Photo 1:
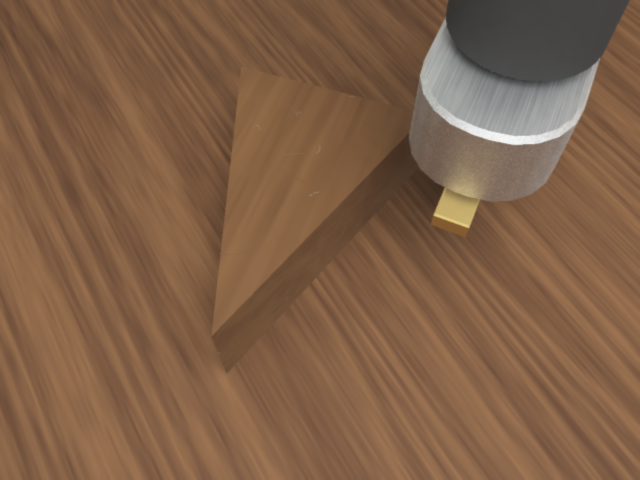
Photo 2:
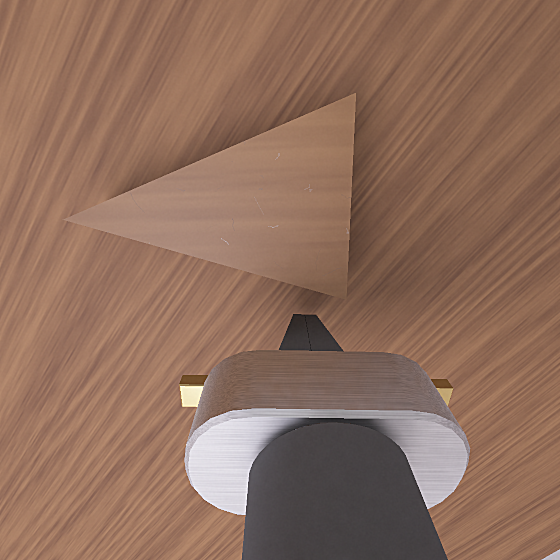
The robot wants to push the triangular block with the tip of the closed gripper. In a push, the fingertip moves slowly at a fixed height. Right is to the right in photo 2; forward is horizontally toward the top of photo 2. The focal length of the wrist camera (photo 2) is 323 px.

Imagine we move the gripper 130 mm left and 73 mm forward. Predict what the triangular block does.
It slides along with almost no turn.
